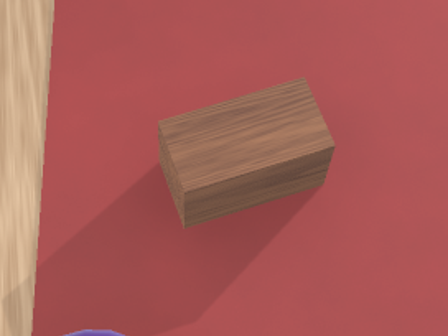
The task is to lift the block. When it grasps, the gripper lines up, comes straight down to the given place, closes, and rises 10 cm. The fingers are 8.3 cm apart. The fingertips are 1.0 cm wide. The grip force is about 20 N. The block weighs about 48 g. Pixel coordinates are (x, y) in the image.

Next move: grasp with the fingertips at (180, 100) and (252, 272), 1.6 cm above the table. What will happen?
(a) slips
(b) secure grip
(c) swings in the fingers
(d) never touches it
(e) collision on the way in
b
